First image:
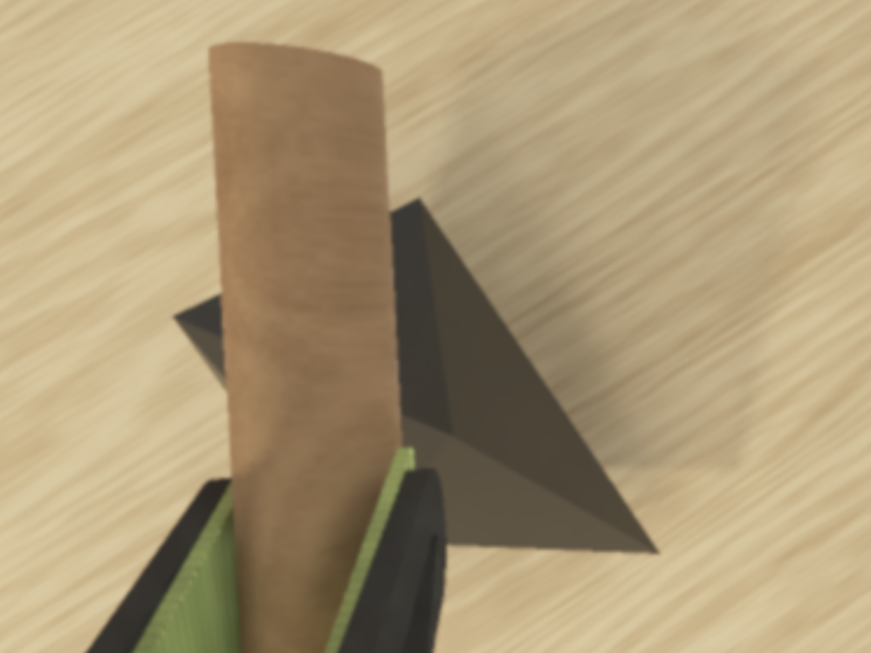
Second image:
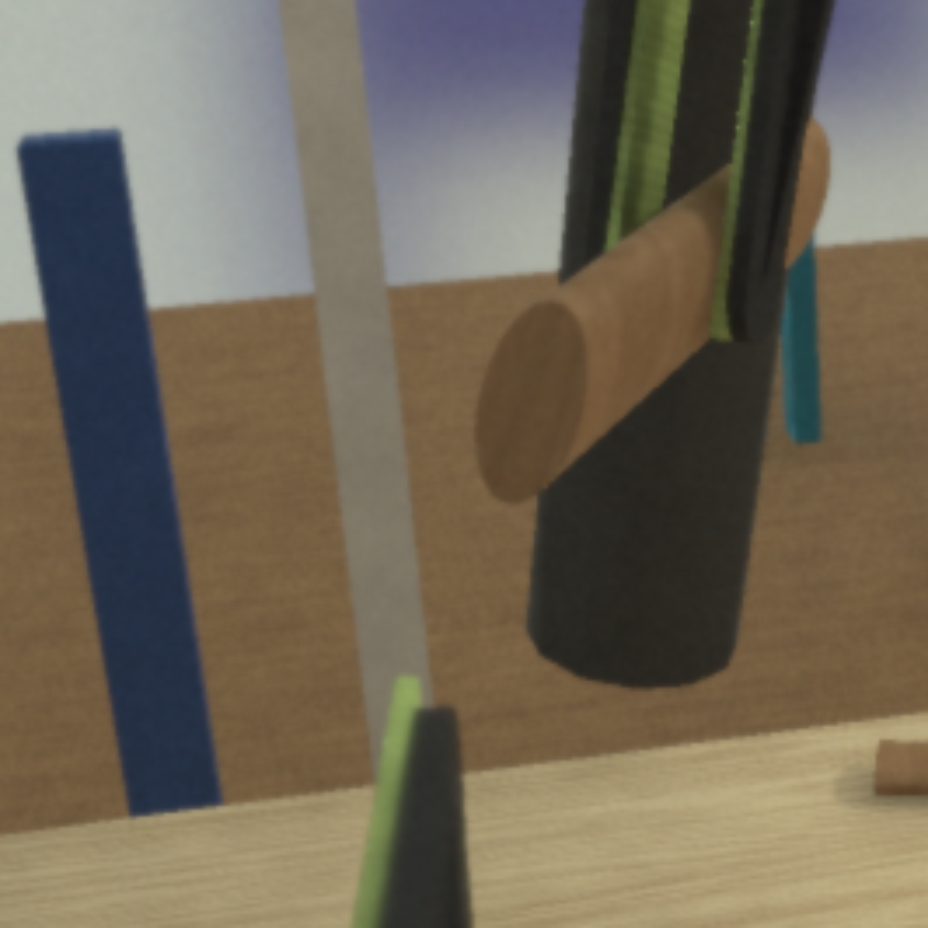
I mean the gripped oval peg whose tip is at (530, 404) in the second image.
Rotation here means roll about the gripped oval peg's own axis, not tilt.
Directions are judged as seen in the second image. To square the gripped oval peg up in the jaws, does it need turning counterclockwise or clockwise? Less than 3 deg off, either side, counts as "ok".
Counterclockwise
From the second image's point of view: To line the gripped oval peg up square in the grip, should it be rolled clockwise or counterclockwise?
Counterclockwise
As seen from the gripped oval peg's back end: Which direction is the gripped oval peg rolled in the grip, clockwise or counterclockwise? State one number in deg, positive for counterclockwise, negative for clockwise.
17
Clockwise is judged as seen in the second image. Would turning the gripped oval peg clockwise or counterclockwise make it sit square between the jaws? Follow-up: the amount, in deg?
Counterclockwise, 17 deg
